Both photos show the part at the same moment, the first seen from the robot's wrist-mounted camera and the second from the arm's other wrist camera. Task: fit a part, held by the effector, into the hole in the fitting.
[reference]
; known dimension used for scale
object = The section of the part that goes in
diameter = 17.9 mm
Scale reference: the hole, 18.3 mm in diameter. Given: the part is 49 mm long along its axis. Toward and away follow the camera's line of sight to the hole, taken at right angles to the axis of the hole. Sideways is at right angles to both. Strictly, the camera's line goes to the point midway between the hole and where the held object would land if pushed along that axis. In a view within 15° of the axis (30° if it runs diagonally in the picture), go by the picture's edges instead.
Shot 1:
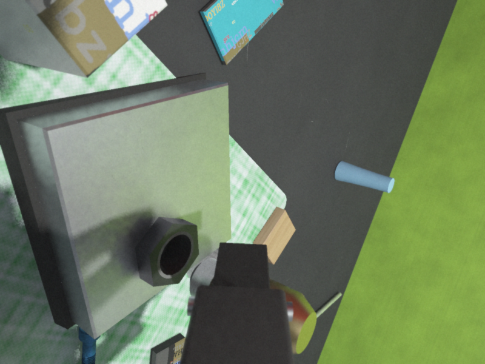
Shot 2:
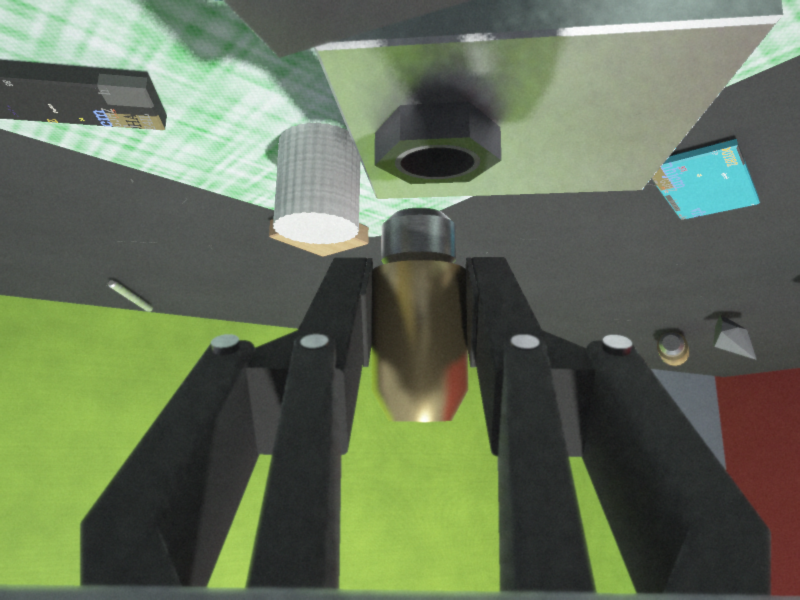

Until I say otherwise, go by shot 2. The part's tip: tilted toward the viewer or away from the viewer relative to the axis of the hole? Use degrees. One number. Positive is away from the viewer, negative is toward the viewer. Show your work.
If it were straight, the part would be seen about 72° from end-on
It's seen about 72° from end-on
Its rear end leans 72 - 72 = 0°
Answer: 0
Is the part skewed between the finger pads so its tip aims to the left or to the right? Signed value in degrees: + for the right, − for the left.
-1
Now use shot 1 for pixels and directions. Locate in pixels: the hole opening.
[176, 254]
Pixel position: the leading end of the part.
[200, 276]
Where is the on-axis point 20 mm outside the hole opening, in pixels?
[211, 273]
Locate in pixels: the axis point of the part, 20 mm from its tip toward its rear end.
[238, 296]
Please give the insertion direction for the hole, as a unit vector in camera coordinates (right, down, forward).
[-0.80, -0.26, 0.54]
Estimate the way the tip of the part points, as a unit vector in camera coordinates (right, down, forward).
[-0.80, -0.25, 0.54]
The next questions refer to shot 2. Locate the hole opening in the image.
[437, 163]
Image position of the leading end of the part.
[418, 215]
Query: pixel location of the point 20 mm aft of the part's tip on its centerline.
[419, 296]
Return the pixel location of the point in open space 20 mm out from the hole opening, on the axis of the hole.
[438, 241]
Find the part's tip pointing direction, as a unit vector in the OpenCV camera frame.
[0.00, -0.98, 0.18]
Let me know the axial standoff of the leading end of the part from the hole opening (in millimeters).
13.5
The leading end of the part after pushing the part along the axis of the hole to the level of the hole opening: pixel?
[418, 163]
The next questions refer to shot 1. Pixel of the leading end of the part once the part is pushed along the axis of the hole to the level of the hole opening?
[177, 263]
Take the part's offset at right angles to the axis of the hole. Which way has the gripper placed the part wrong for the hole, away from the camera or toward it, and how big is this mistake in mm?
Away from the camera, 3.6 mm.
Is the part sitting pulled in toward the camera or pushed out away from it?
Pushed out away from the camera, 3.6 mm.
